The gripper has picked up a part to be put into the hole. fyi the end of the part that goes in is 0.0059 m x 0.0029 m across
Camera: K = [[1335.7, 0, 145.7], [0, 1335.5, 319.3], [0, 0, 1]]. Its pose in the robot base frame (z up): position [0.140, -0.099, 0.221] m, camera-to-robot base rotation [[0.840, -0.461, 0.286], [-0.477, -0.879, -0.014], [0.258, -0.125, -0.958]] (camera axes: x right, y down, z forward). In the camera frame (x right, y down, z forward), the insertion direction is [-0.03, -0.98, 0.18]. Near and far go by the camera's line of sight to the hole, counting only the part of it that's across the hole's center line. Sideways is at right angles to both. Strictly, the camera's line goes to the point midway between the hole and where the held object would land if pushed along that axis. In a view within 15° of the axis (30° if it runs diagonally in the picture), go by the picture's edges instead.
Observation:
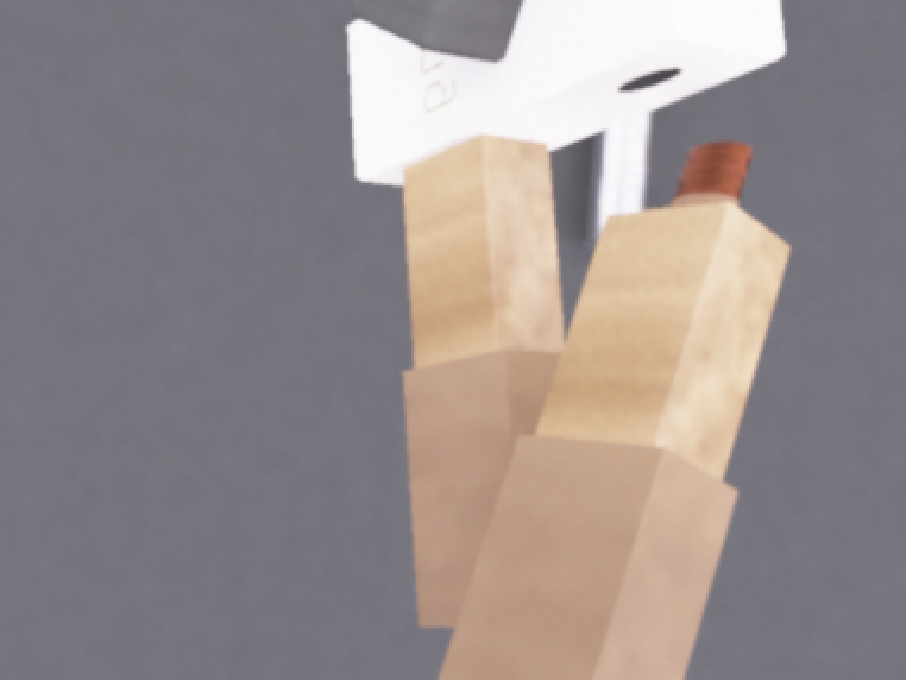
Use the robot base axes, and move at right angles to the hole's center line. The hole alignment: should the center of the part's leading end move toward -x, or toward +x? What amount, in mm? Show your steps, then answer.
Move to the right ≈ -4.7 mm, along [0.70, -0.35, 0.62]
Move further from the camera ≈ -3.6 mm, along [0.52, -0.34, -0.78]
x: -4.7 × 0.7 + -3.6 × 0.52 = -5.2 mm
Final answer: 5.2 mm -x
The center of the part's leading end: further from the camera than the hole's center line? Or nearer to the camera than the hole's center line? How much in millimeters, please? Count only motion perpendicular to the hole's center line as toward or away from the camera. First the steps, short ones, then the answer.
Tip at x=720, y=151, hole at x=649, y=80
Gap along the axis ≈ 5.5 mm
Pushed straight in, it lands at x=713, y=85
Its miss has a component of 14.4 px further from the camera
Scale that way ≈ 3.95 px/mm
Offset = 14.4 / 3.95 = 3.6 mm
Final answer: 3.6 mm further
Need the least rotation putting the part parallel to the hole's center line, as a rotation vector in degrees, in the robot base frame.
[-2, 3, 23]
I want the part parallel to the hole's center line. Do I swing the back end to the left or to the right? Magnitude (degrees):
20 deg right
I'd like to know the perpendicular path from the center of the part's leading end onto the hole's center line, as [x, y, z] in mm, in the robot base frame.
[-5.2, 2.9, 0.0]
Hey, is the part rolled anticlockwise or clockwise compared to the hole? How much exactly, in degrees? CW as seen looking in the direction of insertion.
4 deg clockwise
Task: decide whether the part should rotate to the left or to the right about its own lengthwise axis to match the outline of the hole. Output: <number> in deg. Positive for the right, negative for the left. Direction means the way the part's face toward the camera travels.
-4
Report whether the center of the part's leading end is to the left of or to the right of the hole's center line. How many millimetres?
4.7 mm right
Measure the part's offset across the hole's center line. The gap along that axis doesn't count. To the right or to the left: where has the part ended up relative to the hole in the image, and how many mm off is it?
To the right, 4.7 mm
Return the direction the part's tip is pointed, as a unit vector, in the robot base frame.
[0.78, 0.62, 0.01]
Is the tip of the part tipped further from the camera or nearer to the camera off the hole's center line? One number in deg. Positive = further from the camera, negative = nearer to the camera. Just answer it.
12
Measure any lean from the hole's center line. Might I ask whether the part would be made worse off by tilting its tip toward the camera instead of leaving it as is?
No
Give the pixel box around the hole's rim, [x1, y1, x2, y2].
[616, 67, 683, 93]
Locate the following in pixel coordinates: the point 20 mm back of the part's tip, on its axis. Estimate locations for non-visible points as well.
x=649, y=380
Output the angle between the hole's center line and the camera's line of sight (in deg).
71
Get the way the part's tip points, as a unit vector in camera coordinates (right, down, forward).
[0.36, -0.91, 0.21]
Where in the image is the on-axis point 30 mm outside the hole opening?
x=686, y=457
